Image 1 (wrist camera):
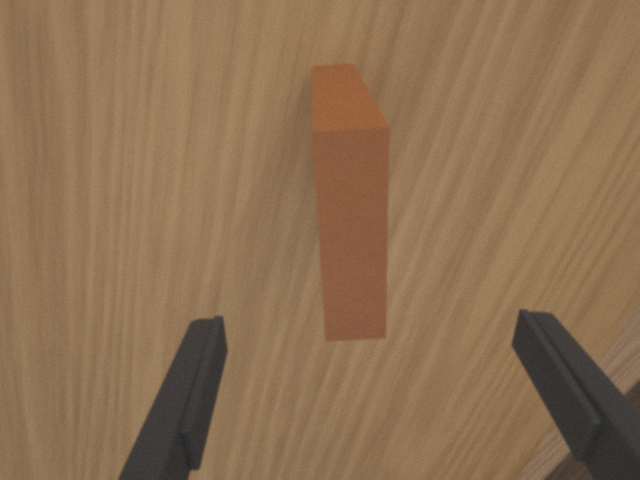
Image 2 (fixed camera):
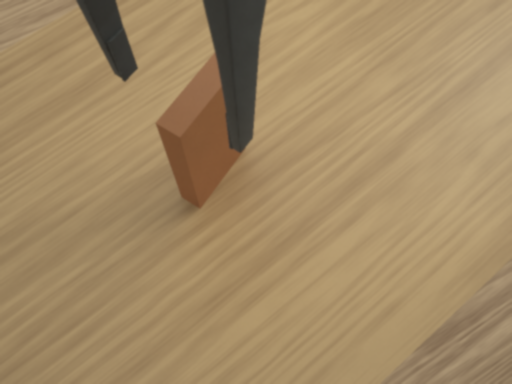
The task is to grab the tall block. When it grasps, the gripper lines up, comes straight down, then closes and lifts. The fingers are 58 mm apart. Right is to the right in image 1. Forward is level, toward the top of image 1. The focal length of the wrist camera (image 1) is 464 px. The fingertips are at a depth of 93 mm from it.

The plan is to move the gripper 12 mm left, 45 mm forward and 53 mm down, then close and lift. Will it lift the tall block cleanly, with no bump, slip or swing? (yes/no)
no

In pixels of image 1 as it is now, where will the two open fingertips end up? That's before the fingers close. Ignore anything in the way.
(198, 61) and (424, 57)

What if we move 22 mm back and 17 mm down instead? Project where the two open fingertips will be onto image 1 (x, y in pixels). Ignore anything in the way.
(245, 356) and (471, 351)

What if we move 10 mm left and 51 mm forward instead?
(123, 60) and (513, 53)

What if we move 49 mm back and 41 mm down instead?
(261, 370) and (437, 366)
